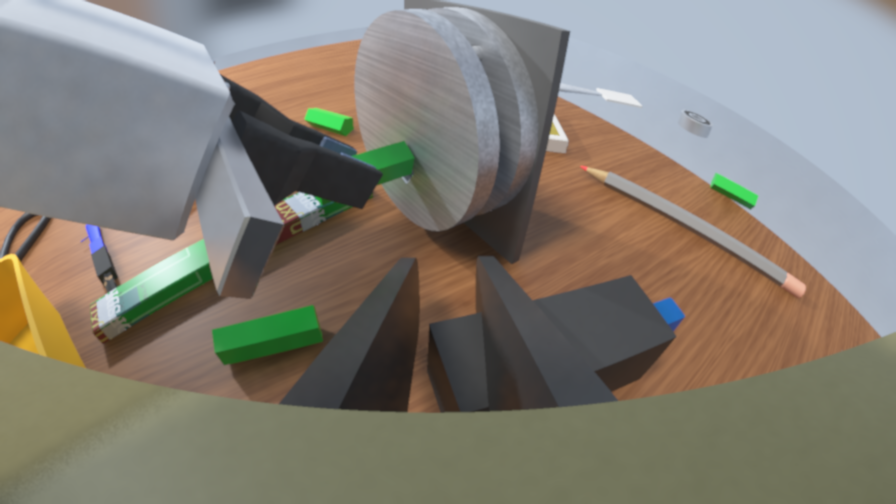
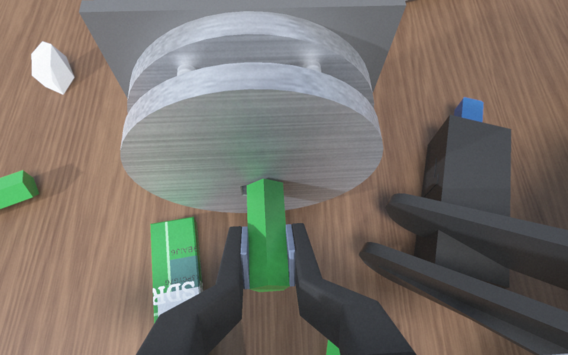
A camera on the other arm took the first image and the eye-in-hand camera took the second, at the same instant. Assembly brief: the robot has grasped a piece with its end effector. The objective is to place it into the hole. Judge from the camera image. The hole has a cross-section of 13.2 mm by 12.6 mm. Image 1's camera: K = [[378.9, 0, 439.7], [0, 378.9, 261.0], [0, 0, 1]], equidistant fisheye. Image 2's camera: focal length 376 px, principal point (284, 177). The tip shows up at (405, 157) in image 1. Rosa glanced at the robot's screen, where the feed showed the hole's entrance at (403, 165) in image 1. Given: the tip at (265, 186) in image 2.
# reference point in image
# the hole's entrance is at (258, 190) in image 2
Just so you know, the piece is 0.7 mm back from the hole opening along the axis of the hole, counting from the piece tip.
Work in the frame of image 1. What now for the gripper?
Roll the piece 23° clockwise, as seen from its tail end. Shift the piece 2.6 mm toward the bottom of the picture and 5.0 mm further from the camera. Then push it straight in.
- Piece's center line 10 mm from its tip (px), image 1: (380, 164)
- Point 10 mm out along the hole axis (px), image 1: (379, 172)
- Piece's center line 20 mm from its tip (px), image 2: (267, 242)
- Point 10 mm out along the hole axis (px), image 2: (259, 216)
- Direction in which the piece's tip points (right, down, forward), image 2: [-0.06, -0.90, 0.43]
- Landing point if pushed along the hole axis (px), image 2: (265, 184)
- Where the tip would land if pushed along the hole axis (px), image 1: (406, 156)
